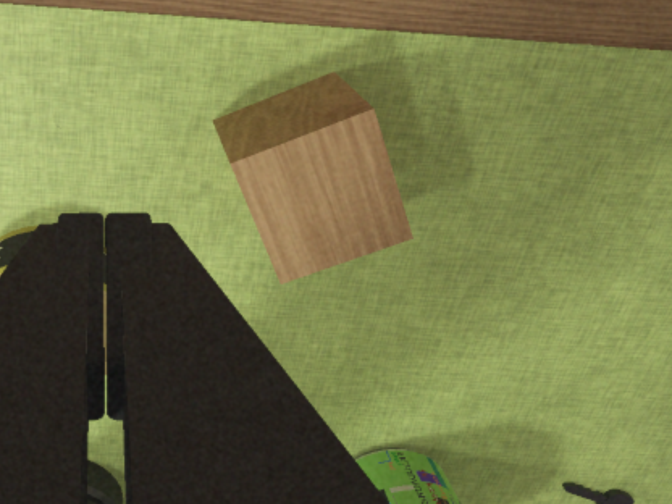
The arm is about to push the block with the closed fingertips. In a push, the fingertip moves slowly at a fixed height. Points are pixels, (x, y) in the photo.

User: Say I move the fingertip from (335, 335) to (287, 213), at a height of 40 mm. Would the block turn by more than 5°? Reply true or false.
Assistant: true
